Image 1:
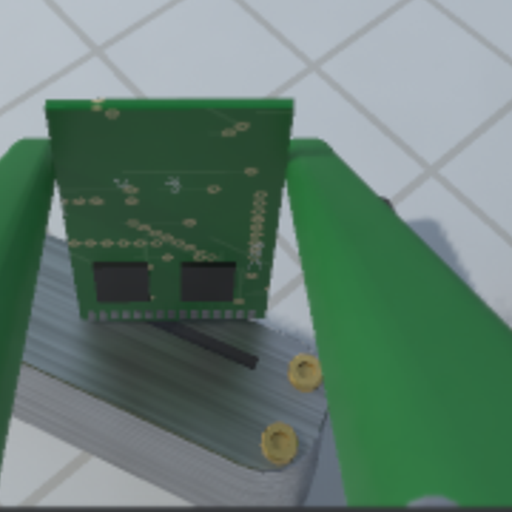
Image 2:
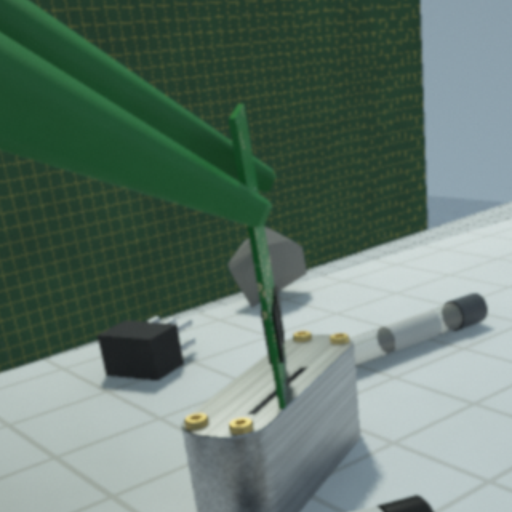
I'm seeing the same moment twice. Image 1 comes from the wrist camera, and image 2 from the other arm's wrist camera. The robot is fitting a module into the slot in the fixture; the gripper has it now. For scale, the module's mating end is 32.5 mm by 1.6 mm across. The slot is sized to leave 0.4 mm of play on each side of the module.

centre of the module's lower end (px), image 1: (173, 315)
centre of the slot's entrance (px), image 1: (169, 325)
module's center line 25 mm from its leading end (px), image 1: (172, 252)
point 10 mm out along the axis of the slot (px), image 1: (167, 300)
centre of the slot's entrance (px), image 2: (279, 389)
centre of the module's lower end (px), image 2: (283, 384)
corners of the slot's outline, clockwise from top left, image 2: (246, 414), (301, 366), (308, 367), (255, 415)
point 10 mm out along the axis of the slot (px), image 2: (275, 354)
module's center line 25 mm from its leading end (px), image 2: (267, 294)
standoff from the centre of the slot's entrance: 1.6 mm
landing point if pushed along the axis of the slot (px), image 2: (283, 390)
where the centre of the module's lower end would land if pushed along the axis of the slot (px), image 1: (173, 319)
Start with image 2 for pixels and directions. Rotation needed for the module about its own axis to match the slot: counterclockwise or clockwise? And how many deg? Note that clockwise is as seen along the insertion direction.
25° clockwise
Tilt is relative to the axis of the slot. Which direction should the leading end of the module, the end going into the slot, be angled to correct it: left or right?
left
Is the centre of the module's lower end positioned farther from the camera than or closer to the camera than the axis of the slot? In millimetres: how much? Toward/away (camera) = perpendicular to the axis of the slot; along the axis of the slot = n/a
0.8 mm closer
